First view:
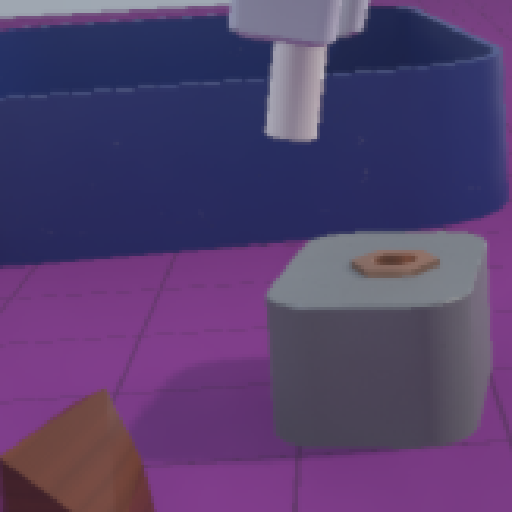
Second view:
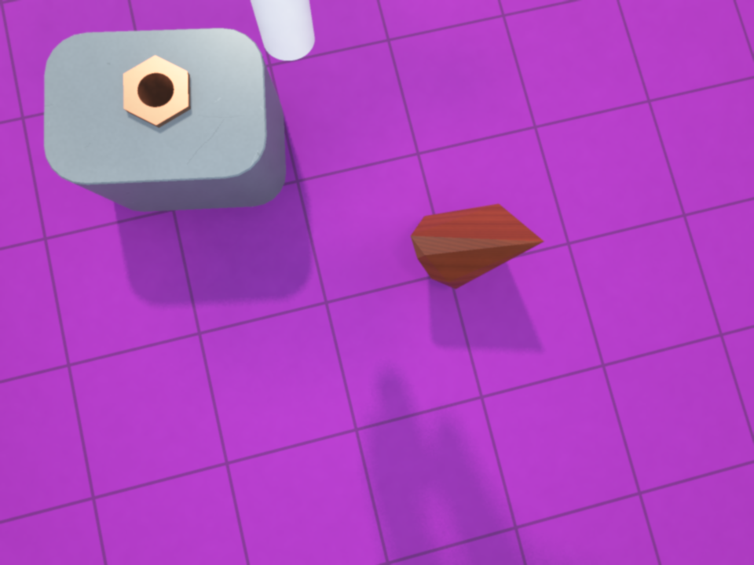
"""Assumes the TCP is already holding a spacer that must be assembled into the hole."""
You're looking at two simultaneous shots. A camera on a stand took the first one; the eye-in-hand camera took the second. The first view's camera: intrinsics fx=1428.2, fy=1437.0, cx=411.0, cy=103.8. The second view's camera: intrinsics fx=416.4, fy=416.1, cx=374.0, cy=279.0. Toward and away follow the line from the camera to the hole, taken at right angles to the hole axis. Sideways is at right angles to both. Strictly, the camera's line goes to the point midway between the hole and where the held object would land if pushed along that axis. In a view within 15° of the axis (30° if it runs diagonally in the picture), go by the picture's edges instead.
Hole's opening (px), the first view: [394, 259]
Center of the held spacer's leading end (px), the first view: [291, 134]
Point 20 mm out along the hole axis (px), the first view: [388, 147]
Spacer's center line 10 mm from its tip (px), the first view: [297, 69]
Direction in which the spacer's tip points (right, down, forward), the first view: [-0.12, 0.98, 0.18]
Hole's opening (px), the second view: [155, 89]
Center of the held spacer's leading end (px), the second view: [288, 39]
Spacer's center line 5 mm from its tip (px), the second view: [282, 10]
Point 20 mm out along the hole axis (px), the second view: [97, 26]
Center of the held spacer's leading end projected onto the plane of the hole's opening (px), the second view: [311, 125]
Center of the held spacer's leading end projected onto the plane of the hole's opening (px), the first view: [302, 318]
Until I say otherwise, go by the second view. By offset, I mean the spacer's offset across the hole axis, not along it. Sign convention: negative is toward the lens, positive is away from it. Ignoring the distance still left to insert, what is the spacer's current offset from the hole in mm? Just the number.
-24.4
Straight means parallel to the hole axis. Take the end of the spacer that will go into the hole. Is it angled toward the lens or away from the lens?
Toward the lens
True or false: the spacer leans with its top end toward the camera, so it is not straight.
False
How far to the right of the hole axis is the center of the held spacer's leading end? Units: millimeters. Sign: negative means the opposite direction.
24.9
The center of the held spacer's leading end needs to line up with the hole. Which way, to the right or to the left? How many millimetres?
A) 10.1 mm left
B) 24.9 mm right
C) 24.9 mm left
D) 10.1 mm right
C
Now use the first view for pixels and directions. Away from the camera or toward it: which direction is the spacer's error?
Toward the camera.
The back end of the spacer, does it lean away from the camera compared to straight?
No
